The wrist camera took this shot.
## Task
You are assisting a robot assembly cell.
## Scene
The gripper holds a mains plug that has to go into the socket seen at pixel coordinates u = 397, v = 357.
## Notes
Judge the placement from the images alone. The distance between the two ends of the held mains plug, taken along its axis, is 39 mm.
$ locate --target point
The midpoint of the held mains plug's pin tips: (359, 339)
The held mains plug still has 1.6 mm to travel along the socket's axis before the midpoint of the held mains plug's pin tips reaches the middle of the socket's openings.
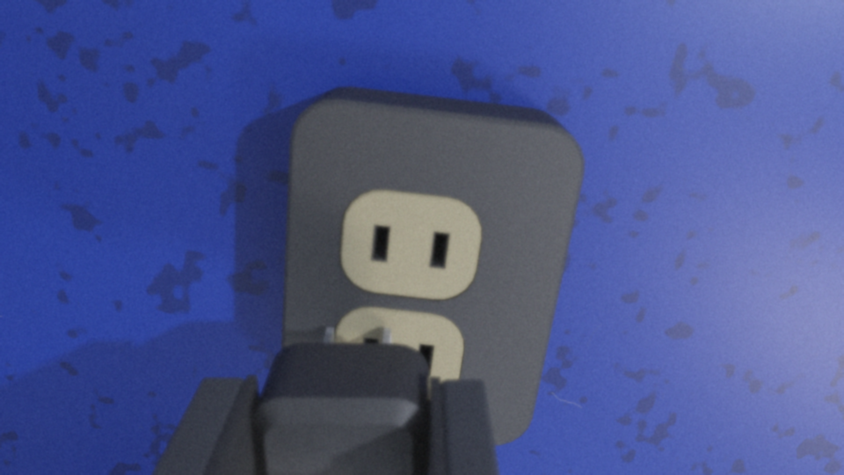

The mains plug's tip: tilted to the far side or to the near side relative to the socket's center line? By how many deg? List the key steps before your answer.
Tip at (359, 339)
30 mm back along its center line: (344, 427)
If it were straight, that would be at (340, 422)
The difference has a component of 4.3 px to the far side
At about 4.6 px/mm, that's 4.3 / 4.6 = 0.9 mm
Its tail end leans asin(0.9 / 30) = 2° that way, so its tip points to the near side
Final answer: Near side, 2°
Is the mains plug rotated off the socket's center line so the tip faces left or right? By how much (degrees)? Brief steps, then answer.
Tip at (359, 339)
30 mm back along its center line: (344, 427)
If it were straight, that would be at (340, 422)
The difference has a component of 4.9 px right
At about 5.56 px/mm, that's 4.9 / 5.56 = 0.9 mm
Its tail end leans asin(0.9 / 30) = 2° that way, so its tip points left
Final answer: Left, 2°
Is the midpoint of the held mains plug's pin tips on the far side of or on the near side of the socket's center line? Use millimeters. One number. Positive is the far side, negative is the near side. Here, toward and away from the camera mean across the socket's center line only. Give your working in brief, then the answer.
Tip at (359, 339), socket at (397, 357)
Gap along the axis ≈ 1.6 mm
Pushed straight in, it lands at (360, 335)
Its miss has a component of 15.8 px to the near side
Scale that way ≈ 3.84 px/mm
Offset = 15.8 / 3.84 = 4.1 mm
Final answer: -4.1
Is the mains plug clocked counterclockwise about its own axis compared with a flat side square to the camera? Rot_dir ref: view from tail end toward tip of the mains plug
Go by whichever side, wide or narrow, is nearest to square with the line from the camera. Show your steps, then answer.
Across its tip, its midline runs from (327, 338) to (391, 339)
Square to the camera, that would run from (327, 334) to (390, 343)
So it's rolled about 10° counterclockwise
Final answer: Yes
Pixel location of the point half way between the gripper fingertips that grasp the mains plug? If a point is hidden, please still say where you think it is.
(346, 424)
